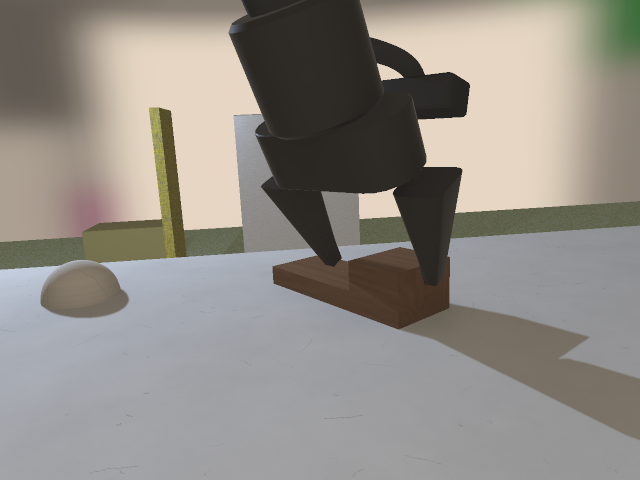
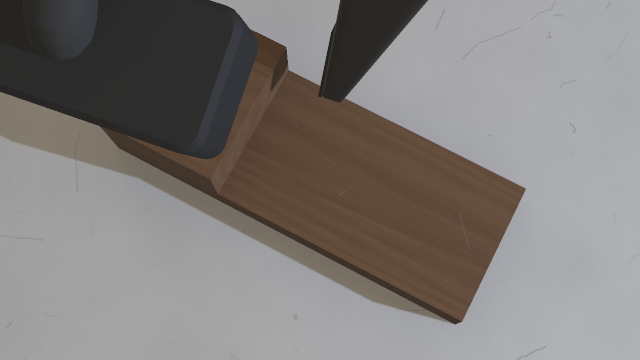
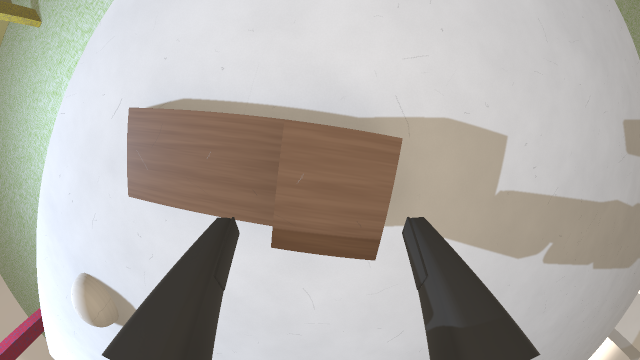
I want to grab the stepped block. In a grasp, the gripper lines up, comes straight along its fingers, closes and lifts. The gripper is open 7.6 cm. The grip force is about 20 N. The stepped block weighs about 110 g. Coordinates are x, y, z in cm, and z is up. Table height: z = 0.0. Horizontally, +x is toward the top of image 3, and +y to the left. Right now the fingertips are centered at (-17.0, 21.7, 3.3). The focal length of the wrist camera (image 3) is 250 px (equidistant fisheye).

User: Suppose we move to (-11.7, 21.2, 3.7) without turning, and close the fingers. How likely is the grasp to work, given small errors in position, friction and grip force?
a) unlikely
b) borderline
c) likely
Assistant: a

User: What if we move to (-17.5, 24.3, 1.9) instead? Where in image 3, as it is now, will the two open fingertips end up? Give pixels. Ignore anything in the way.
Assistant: (200, 222) and (343, 225)

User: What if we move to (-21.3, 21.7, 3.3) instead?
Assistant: (248, 299) and (392, 299)

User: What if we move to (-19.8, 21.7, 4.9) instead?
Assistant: (234, 295) and (406, 295)
